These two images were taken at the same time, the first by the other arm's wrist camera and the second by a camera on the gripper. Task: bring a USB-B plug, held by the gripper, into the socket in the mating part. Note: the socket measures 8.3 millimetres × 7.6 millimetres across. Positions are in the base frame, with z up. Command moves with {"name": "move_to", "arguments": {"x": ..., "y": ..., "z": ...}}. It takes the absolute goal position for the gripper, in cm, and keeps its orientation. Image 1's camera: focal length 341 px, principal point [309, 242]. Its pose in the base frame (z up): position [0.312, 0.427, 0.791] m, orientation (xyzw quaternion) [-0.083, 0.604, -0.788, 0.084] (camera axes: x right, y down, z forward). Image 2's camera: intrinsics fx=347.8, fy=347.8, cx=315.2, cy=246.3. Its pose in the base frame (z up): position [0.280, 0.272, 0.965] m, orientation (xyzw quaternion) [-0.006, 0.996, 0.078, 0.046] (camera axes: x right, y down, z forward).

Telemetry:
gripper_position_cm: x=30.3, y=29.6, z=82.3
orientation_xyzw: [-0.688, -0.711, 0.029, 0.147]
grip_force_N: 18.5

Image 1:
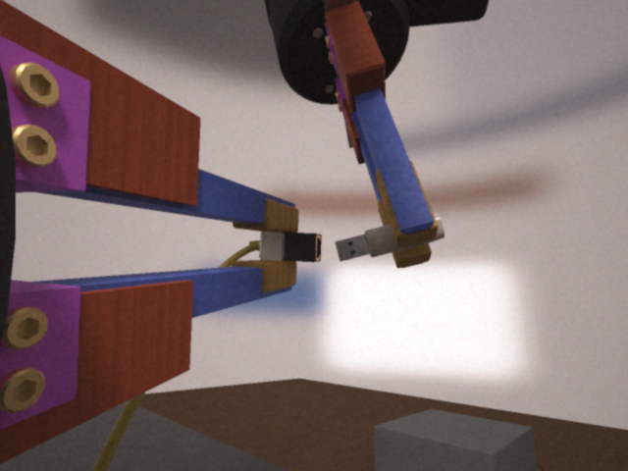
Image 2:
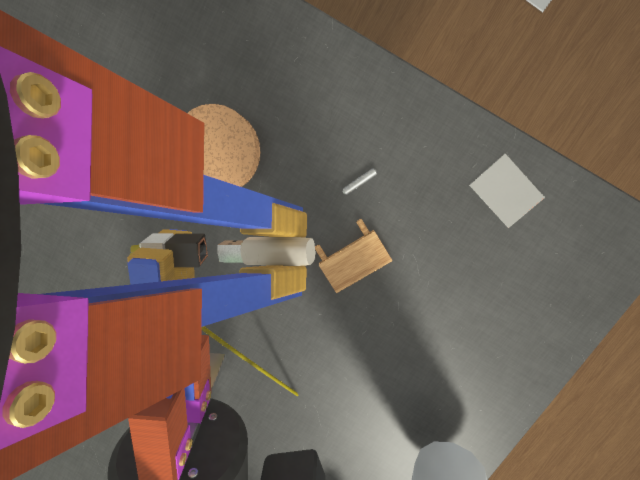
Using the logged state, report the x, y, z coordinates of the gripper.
x=30.3, y=29.6, z=82.3
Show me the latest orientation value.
[-0.688, -0.711, 0.029, 0.147]
